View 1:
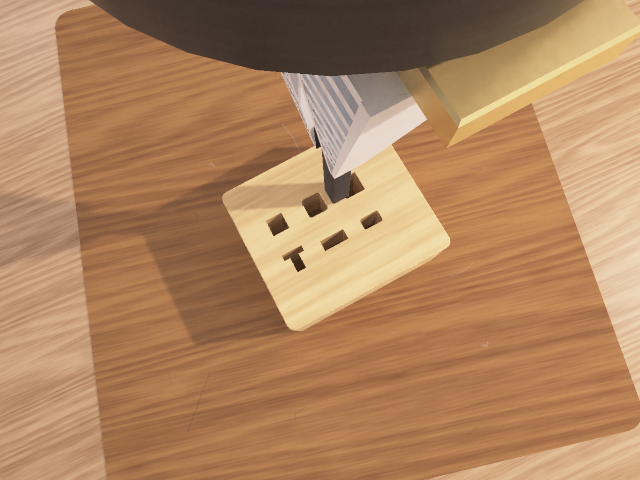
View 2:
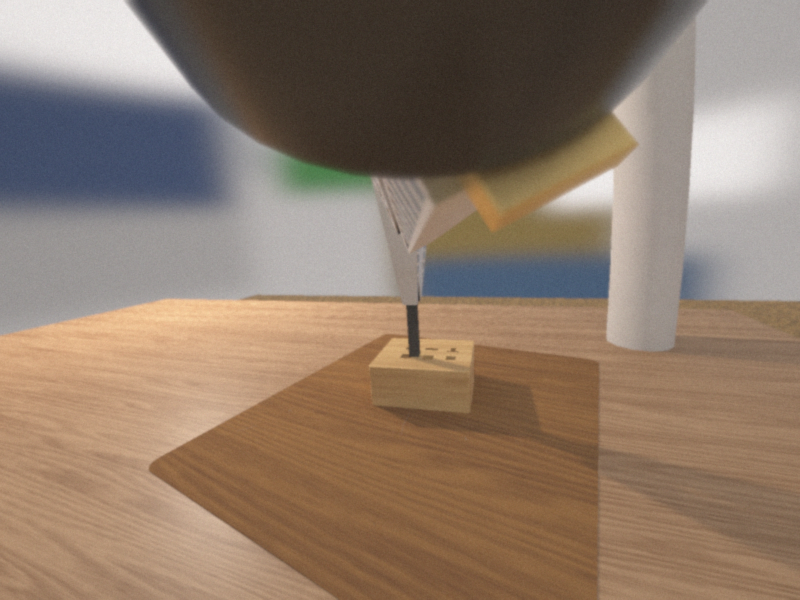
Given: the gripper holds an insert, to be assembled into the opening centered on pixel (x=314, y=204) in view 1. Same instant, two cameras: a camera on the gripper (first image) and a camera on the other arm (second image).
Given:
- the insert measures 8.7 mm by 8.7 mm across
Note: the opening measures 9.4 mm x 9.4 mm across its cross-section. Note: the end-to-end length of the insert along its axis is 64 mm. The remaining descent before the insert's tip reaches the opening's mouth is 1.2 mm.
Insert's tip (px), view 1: (336, 192)
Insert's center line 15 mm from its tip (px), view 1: (336, 181)
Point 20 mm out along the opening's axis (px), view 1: (312, 191)
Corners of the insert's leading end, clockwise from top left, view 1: (324, 188), (340, 180), (349, 195), (333, 204)
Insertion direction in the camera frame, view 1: [0.04, 0.21, 0.98]
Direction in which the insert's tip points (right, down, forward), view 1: [0.04, 0.21, 0.98]
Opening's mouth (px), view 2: (428, 357)
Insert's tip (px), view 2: (414, 355)
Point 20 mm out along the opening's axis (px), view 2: (427, 335)
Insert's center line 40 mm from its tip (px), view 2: (412, 310)
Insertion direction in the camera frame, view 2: [0.06, 0.98, 0.21]
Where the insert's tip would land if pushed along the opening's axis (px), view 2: (414, 356)
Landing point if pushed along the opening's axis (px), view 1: (336, 193)

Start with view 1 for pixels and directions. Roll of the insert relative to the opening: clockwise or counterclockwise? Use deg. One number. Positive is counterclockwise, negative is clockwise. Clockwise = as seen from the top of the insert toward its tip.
0

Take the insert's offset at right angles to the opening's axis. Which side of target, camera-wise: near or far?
Far.

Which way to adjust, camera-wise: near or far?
Near.

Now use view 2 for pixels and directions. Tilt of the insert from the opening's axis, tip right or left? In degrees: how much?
0°
